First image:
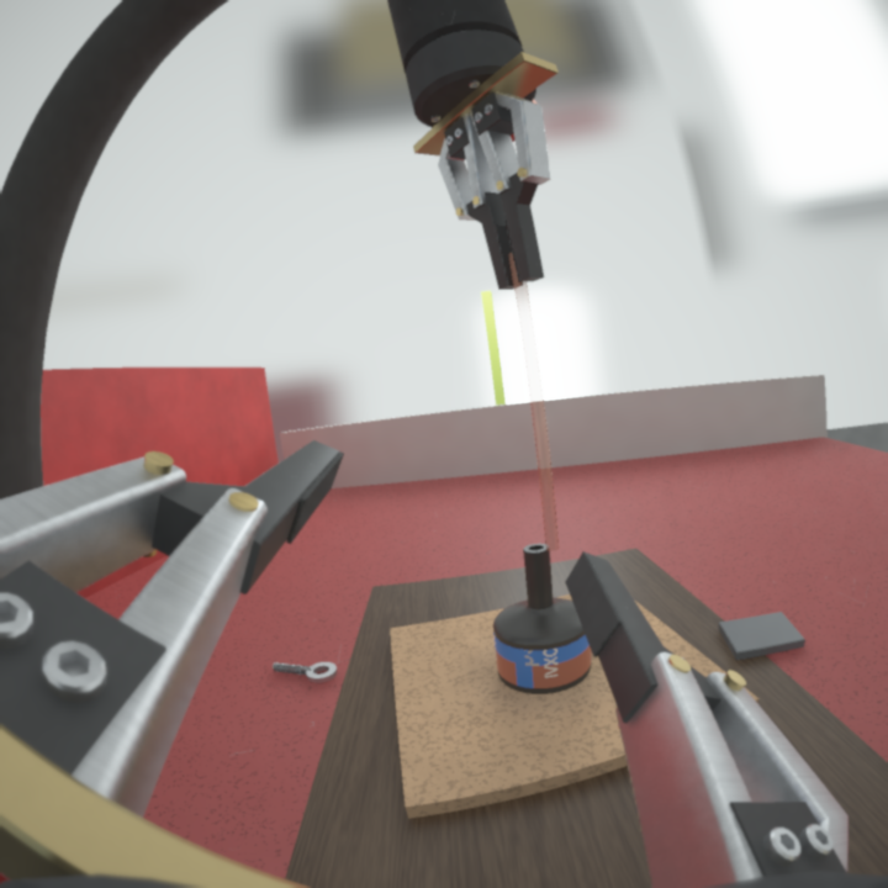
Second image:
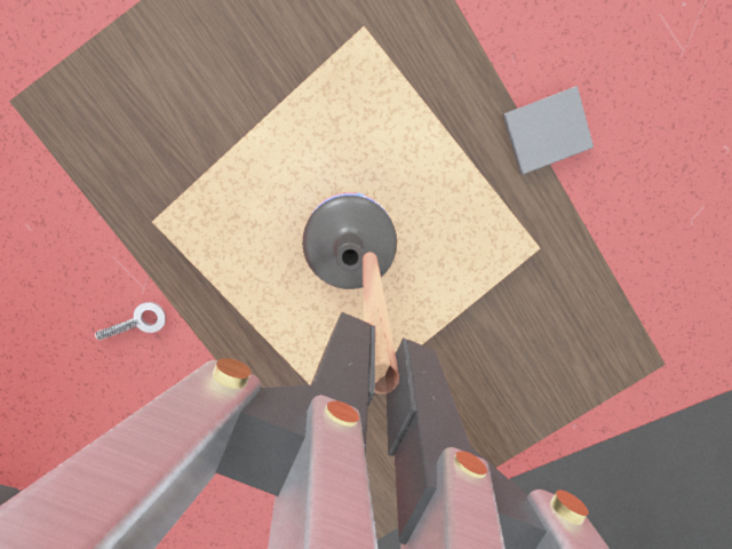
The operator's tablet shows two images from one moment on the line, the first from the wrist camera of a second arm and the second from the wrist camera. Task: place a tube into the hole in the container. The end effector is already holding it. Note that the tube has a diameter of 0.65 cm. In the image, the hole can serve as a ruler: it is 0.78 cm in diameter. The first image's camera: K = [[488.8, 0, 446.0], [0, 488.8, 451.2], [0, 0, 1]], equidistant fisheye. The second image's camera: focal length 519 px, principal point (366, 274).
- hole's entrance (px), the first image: (536, 547)
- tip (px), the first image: (552, 548)
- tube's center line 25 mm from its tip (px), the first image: (547, 498)
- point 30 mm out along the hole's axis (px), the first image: (530, 488)
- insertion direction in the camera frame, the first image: [0.13, 0.98, 0.13]
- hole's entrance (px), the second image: (350, 257)
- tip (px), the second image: (369, 259)
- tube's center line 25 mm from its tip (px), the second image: (370, 269)
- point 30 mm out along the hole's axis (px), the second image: (350, 271)
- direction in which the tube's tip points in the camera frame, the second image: [-0.01, -0.19, 0.98]
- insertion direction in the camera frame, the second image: [-0.03, -0.22, 0.98]
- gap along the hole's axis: 0 mm
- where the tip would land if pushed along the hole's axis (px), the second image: (369, 259)
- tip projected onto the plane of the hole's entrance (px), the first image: (552, 549)

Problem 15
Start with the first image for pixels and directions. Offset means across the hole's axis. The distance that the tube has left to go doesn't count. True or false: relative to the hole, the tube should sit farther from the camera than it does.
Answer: True

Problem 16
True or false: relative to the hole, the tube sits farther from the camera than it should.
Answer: False

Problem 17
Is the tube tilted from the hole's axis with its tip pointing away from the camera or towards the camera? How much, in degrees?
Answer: 2° towards

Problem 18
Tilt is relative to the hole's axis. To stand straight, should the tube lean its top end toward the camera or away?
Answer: toward
